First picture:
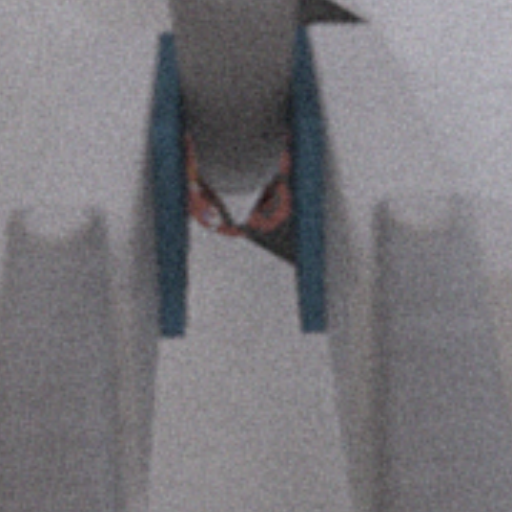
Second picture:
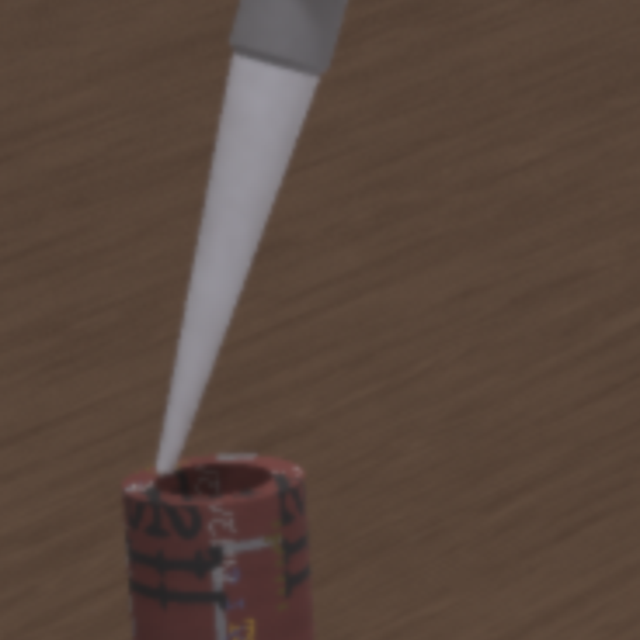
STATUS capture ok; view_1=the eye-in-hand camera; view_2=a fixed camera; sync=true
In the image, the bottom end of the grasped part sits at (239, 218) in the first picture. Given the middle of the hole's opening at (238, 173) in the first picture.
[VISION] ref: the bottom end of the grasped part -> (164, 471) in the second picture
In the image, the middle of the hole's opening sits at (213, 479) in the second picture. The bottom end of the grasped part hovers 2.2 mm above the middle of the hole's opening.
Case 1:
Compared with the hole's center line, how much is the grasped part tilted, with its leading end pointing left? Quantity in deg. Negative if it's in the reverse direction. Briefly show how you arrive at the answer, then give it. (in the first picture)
Leading end at (239, 218)
50 mm back along its center line: (237, 136)
If it were straight, that would be at (211, 311)
The difference has a component of 23.3 px right
At about 9.32 px/mm, that's 23.3 / 9.32 = 2.5 mm
Its back end leans asin(2.5 / 50) = 3° that way, so its leading end points left
So: 3
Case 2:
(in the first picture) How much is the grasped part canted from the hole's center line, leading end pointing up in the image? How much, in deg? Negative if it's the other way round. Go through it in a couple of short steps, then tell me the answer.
Leading end at (239, 218)
50 mm back along its center line: (237, 136)
If it were straight, that would be at (211, 311)
The difference has a component of 168.3 px up in the image
At about 9.28 px/mm, that's 168.3 / 9.28 = 18.1 mm
Its back end leans asin(18.1 / 50) = 21° that way, so its leading end points down in the image
So: -21
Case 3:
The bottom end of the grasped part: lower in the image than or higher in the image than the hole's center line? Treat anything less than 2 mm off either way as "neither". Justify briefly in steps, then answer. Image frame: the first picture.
Leading end at (239, 218), hole at (238, 173)
Gap along the axis ≈ 2.2 mm
Pushed straight in, it lands at (240, 215)
Its miss has a component of 42.5 px down in the image
Scale that way ≈ 7.13 px/mm
Offset = 42.5 / 7.13 = 6.0 mm
So: lower
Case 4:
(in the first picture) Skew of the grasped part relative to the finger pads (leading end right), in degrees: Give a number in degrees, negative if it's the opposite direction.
0
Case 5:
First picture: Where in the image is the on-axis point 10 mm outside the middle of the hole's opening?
(233, 185)
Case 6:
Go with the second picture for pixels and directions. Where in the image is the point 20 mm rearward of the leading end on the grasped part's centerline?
(217, 277)
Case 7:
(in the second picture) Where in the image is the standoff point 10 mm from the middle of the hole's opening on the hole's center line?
(206, 383)
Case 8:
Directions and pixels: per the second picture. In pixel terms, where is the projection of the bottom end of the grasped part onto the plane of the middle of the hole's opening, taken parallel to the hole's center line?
(165, 492)
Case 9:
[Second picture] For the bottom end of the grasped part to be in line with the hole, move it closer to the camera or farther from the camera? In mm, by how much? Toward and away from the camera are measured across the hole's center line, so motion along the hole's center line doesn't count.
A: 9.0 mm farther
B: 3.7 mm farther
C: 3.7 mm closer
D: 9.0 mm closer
B
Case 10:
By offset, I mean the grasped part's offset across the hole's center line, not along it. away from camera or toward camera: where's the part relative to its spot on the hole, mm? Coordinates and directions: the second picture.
toward camera, 3.7 mm
